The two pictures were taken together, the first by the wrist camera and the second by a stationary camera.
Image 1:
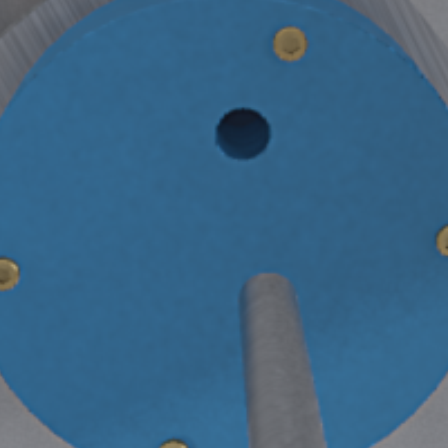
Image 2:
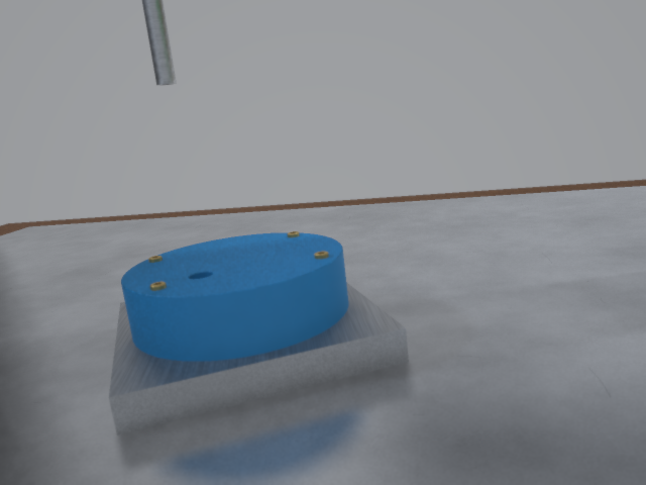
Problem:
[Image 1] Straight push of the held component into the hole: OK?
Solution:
Yes. It's lined up and straight, so push it straight in.
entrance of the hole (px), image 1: (243, 134)
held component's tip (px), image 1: (267, 300)
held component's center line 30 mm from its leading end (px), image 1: (282, 412)
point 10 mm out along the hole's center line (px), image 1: (244, 149)
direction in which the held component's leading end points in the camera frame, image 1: [-0.07, -0.24, 0.97]
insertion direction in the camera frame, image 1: [-0.07, -0.24, 0.97]
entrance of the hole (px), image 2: (200, 275)
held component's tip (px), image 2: (166, 84)
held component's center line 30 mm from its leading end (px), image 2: (153, 5)
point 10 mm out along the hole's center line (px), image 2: (196, 253)
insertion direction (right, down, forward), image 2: [0.11, 0.97, 0.23]
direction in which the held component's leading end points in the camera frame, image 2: [0.11, 0.97, 0.23]
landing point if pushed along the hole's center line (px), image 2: (199, 275)
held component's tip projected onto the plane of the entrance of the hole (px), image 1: (245, 133)
